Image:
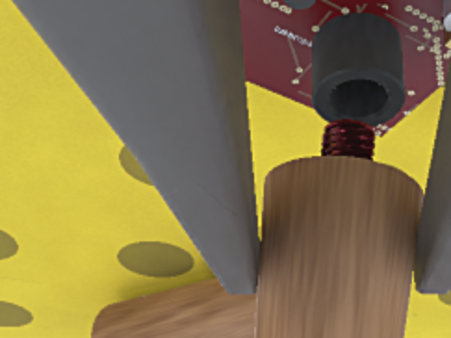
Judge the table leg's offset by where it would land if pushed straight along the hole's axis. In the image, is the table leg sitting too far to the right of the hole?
No
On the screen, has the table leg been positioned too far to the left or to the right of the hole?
It has been positioned too far to the left.
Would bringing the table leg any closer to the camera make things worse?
No
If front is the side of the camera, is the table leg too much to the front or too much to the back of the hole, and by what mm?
Too much to the back, 4 mm.
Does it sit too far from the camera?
Yes.
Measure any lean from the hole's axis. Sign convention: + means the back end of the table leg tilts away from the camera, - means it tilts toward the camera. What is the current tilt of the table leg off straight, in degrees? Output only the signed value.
+9
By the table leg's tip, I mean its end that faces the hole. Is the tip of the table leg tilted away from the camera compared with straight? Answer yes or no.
no
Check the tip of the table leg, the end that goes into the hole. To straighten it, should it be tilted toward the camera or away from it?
Away from it
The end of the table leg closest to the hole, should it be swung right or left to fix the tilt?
It should be swung left.
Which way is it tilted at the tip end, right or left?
right
